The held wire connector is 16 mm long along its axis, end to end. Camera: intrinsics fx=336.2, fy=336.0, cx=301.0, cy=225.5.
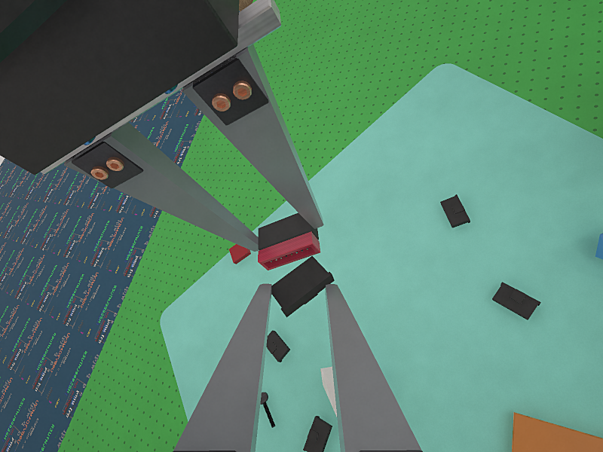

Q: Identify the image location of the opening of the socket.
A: (289, 258)
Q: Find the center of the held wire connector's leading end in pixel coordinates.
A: (291, 274)
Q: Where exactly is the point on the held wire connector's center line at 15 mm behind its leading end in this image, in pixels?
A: (308, 294)
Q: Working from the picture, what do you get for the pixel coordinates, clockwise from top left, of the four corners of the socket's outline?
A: (263, 263), (310, 246), (315, 252), (268, 268)
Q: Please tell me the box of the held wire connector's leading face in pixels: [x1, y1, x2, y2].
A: [267, 255, 314, 293]
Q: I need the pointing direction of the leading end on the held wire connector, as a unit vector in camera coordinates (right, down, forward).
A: [-0.54, -0.52, 0.66]
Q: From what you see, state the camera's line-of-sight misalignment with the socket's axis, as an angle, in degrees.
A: 56 degrees
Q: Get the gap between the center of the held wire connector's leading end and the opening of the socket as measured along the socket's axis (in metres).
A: 0.0088 m
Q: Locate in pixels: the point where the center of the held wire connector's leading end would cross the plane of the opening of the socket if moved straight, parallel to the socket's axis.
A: (290, 259)
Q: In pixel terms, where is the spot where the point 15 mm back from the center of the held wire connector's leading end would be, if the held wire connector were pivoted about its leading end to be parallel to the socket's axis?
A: (293, 302)
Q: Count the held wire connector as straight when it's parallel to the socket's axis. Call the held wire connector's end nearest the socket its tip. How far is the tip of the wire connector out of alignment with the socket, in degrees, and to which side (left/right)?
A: 29 degrees, left
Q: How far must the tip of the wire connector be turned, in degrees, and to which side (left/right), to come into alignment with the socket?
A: 29 degrees, right
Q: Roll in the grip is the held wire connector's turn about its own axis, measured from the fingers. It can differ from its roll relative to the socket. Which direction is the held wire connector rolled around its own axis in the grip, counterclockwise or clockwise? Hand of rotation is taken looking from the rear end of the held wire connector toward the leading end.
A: Counterclockwise
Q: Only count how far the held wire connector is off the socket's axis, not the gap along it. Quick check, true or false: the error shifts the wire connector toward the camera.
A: False
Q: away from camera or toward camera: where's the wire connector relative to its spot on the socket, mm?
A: away from camera, 1.8 mm
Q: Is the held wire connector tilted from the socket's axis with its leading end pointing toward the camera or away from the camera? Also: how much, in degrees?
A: Away, 11 degrees
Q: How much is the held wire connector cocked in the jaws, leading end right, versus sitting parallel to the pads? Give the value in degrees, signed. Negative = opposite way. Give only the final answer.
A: -32
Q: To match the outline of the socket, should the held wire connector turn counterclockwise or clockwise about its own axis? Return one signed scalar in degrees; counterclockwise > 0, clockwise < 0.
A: 12
